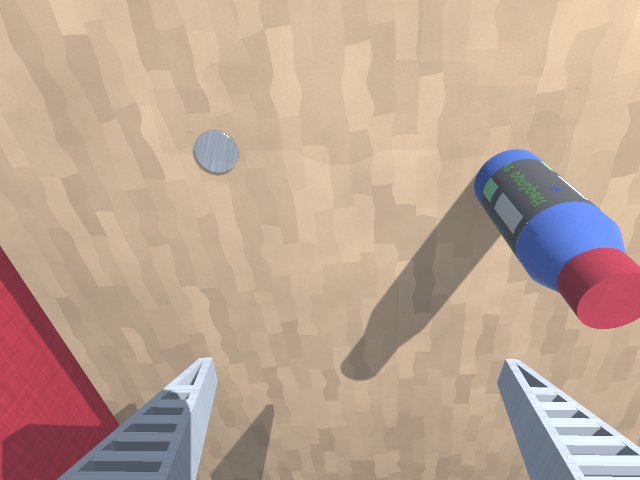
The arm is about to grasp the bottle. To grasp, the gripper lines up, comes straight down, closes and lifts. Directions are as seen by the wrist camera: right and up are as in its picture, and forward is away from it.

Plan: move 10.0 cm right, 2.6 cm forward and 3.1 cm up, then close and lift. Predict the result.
It's held firmly, and lifts cleanly.
